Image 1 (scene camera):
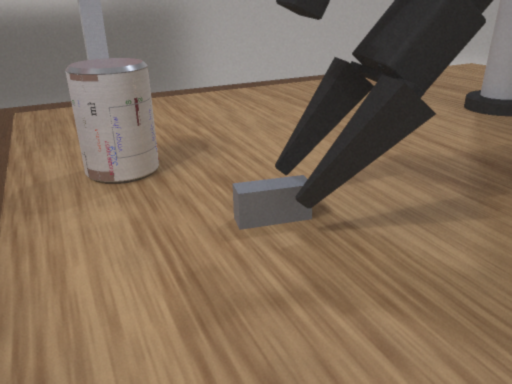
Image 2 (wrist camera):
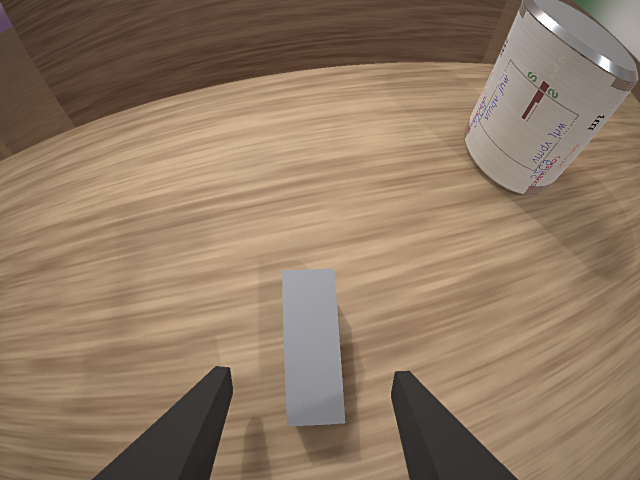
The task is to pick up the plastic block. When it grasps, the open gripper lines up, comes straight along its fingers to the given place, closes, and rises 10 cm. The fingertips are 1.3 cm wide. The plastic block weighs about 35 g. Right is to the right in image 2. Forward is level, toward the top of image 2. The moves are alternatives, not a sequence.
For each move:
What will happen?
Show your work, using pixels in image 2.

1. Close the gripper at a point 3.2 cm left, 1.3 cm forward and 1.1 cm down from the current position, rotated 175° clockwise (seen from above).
Open fingertips: [169, 348] and [308, 346]
Their height above the table: 1.7 cm
Way in: a finger hits the plastic block at [315, 293].
Answer: A finger hits the plastic block on the way in.

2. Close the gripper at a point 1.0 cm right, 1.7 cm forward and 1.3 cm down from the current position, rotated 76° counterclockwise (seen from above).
Open fingertips: [317, 413] and [352, 278]
Their height above the table: 1.4 cm
Way in: a finger hits the plastic block at [339, 422].
Answer: A finger hits the plastic block on the way in.

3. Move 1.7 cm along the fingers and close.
Open fingertips: [240, 354] and [385, 358]
Their height above the table: 1.4 cm
Way in: clear.
The fingers overlap it by 2.7 cm from their tips.
Width at the pads: 2.2 cm
Once gripped, the pads press on it head-on.
Weight: about 35 g
Center of mass: [311, 349]
The pads can hold that.
Answer: It's held firmly, and lifts cleanly.

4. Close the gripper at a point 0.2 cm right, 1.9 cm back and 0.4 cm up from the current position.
Open fingertips: [231, 428] and [401, 431]
Their height above the table: 3.2 cm
Way in: clear.
Between the pads: nothing. They close 0.2 cm short of it.
Answer: The fingers miss it, and close on air.

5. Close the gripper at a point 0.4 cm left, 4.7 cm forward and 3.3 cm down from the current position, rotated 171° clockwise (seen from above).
Open fingertips: [245, 297] and [364, 282]
Their height above the table: -0.6 cm
Way in: a finger hits the table at [234, 273].
Answer: A finger hits the table on the way in.
